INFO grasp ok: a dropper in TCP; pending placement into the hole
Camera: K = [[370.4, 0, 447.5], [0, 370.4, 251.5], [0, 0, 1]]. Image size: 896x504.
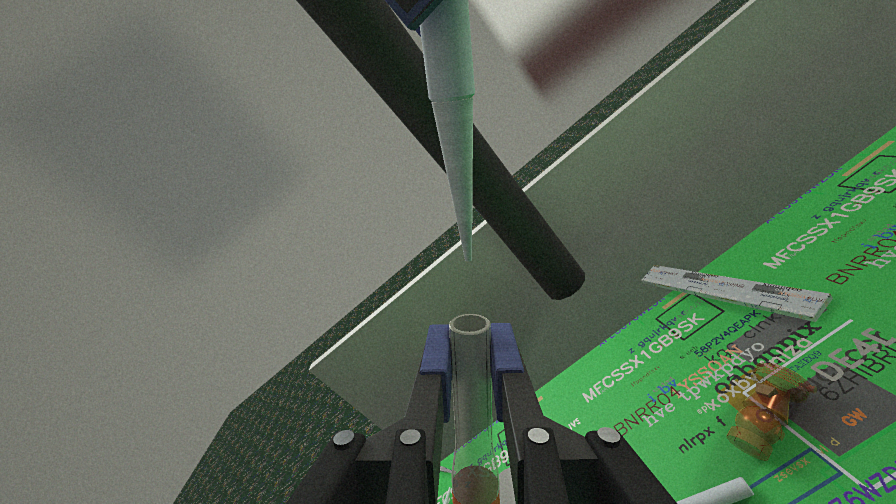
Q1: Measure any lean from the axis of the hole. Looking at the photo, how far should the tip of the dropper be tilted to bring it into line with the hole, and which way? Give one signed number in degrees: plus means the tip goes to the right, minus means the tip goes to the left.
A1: -3°
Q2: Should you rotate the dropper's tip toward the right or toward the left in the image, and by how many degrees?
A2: Toward the left, 3°
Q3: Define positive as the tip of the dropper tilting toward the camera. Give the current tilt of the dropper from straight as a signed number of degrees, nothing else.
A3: -8
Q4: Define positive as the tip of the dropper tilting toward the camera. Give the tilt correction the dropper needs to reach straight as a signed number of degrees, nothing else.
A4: 8
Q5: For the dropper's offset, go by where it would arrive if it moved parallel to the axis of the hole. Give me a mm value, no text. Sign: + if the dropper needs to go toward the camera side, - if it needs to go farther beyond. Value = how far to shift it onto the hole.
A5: -2
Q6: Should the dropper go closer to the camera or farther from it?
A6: Farther
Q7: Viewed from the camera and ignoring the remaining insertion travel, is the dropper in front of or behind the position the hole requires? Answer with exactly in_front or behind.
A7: in_front
